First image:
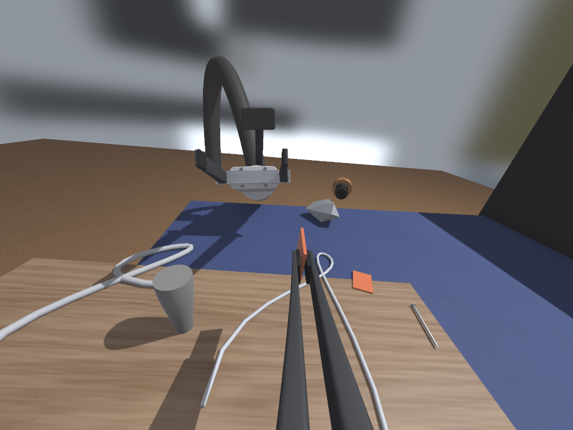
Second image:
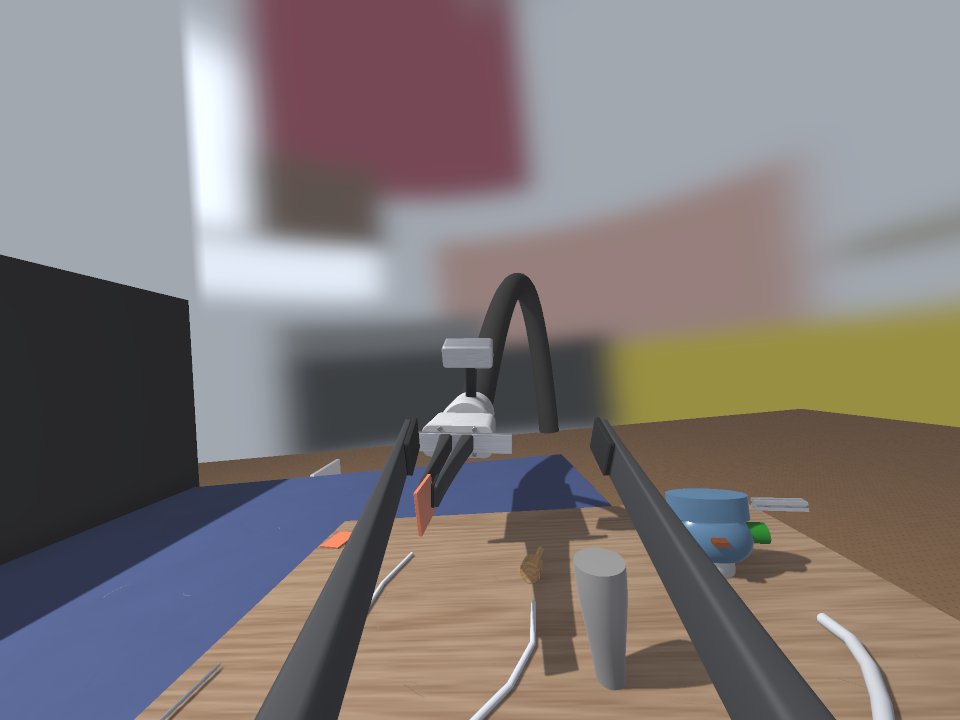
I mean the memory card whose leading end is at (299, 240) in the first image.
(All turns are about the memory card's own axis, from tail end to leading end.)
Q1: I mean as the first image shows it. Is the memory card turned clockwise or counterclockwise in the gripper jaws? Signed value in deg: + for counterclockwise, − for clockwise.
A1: -7
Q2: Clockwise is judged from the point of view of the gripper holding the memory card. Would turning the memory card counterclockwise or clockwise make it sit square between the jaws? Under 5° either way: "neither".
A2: Counterclockwise
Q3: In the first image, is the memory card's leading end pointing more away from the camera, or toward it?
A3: Away
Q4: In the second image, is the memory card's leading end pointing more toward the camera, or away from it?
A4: Toward
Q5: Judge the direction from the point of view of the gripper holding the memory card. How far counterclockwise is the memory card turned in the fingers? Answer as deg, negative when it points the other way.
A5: -7
